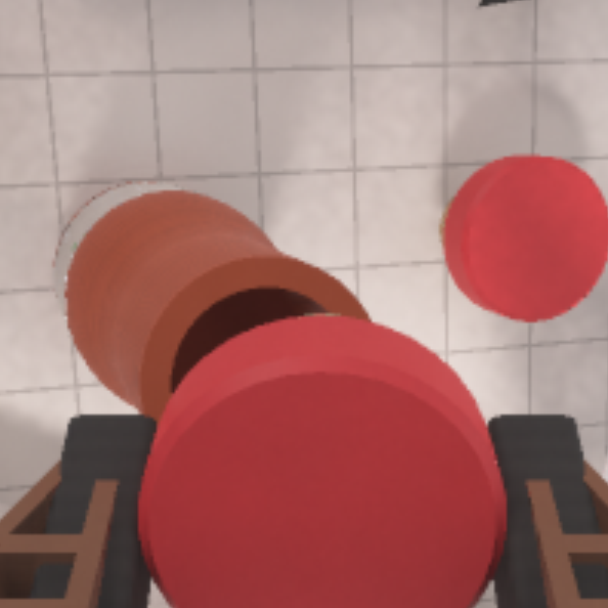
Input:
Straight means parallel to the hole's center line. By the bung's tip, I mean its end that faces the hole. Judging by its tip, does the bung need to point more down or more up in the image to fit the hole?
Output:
down

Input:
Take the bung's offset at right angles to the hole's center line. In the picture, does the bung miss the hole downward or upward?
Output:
It misses upward in the picture.

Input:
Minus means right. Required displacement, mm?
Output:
2.6 mm

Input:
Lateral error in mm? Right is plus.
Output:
2.6 mm

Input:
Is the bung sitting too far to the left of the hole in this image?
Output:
No

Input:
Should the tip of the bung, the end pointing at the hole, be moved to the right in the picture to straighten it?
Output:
No
